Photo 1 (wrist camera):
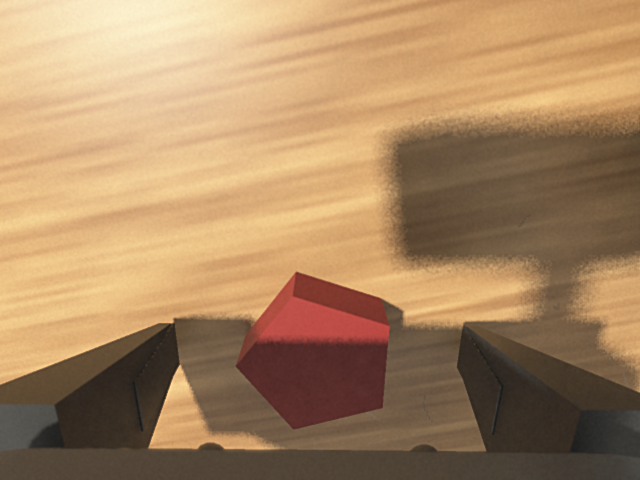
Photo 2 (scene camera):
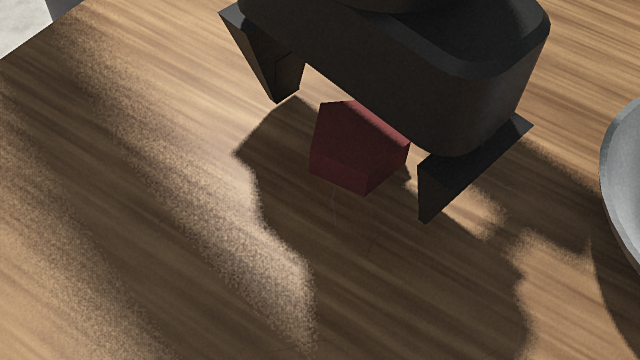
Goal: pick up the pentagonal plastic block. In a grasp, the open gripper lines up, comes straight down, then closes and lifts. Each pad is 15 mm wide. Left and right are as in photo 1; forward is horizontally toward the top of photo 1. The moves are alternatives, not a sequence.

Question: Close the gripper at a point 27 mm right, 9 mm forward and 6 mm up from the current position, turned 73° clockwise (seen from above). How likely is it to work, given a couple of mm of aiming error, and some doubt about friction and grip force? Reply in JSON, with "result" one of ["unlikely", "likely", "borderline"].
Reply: {"result": "unlikely"}

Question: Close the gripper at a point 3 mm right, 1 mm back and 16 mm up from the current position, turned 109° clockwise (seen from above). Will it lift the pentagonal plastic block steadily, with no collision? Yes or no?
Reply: No

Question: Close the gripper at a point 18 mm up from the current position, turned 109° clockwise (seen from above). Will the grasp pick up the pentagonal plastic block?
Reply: No

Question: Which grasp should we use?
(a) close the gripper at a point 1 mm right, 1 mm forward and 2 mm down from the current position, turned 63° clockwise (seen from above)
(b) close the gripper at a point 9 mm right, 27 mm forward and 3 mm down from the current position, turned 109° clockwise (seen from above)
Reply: (a)

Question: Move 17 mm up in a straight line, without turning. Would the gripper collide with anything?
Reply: No.

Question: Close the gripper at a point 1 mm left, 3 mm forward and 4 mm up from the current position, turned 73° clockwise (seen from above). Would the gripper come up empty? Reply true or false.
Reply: false

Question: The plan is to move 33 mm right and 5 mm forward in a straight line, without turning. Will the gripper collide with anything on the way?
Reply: Yes

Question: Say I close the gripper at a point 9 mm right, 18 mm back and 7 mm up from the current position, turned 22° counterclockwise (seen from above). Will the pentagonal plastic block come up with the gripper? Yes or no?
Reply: Yes

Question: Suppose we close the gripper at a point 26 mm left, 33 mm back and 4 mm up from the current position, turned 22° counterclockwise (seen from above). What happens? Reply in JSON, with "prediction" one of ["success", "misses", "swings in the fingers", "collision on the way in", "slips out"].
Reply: {"prediction": "collision on the way in"}

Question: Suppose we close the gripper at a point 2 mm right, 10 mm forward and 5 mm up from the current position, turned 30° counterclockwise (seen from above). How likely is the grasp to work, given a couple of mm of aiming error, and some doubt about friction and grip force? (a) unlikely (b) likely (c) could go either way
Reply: b

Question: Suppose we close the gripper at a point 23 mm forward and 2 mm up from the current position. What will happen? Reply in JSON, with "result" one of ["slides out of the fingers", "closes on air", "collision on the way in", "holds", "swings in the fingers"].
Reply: {"result": "holds"}
